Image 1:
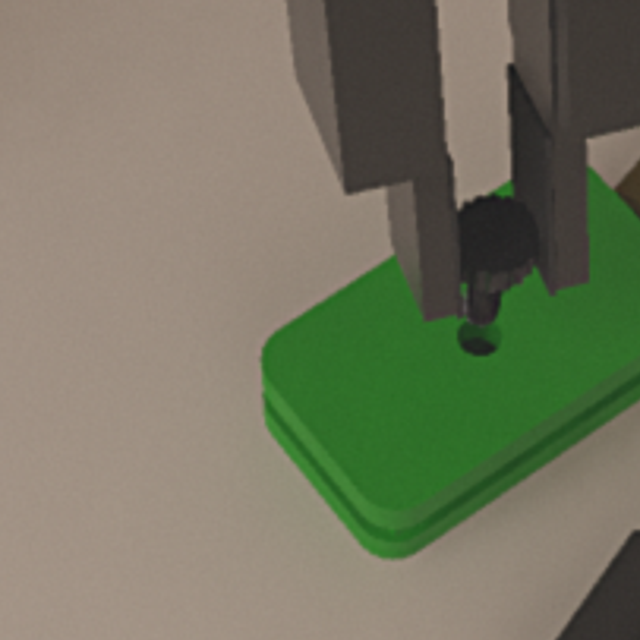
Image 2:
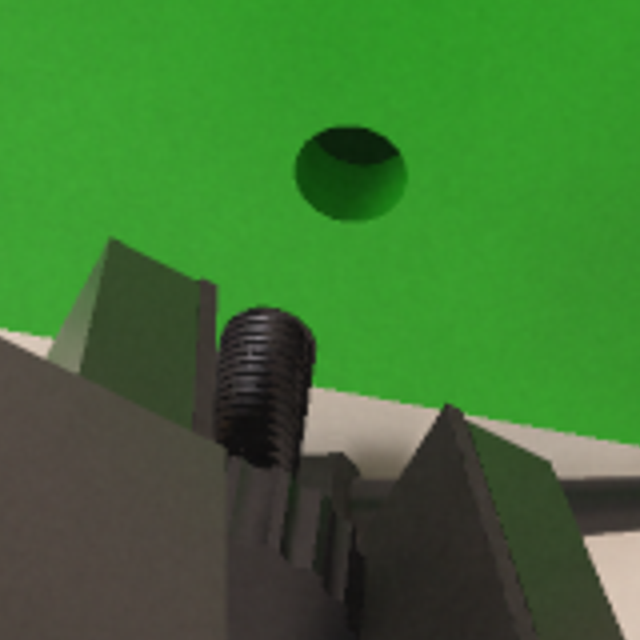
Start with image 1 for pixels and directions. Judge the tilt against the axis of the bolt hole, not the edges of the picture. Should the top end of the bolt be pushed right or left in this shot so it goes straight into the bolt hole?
Left.
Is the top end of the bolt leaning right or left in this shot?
Right.
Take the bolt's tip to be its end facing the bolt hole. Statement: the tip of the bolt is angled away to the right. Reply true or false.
false
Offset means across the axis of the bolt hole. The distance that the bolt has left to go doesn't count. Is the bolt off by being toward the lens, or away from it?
Toward the lens, 4.0 mm.
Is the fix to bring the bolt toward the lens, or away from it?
Away from the lens, 4.0 mm.
